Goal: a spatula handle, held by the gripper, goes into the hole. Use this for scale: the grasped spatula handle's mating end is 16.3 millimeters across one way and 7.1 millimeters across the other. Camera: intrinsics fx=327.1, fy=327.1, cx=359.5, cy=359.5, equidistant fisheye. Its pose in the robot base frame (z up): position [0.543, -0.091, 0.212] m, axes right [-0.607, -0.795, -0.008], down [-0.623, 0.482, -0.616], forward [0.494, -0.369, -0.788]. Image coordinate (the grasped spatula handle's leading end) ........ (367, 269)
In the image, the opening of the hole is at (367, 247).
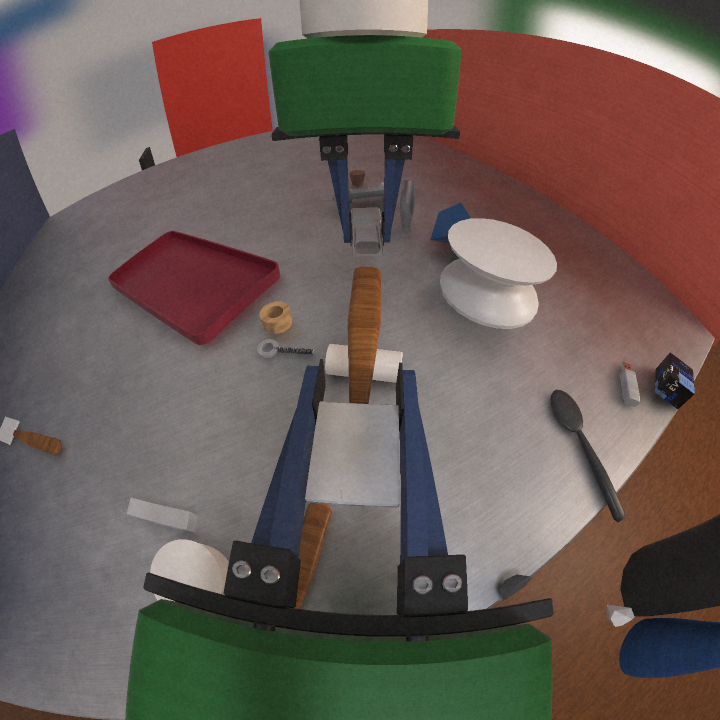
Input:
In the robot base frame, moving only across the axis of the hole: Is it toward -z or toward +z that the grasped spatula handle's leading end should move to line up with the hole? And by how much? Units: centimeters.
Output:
-z, 1.12 cm
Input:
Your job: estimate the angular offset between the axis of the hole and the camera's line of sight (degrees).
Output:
26.5 degrees
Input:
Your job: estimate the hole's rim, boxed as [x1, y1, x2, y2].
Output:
[354, 241, 380, 254]
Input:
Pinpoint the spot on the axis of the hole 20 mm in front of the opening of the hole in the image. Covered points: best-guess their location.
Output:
(368, 260)
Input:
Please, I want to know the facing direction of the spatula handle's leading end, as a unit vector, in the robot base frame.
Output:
[0.76, -0.64, -0.10]
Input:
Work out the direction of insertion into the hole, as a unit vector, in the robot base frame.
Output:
[0.79, -0.60, -0.10]
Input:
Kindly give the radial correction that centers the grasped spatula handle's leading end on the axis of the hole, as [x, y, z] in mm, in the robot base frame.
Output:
[-1.5, -0.1, -11.2]
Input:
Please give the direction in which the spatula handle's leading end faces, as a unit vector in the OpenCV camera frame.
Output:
[0.05, -0.72, 0.69]
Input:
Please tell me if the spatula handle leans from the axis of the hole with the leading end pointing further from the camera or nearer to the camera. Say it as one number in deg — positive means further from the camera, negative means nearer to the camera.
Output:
-0.1
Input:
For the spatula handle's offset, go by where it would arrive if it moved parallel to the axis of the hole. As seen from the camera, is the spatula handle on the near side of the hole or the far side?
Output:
near
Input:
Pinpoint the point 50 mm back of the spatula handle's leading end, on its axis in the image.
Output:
(364, 321)
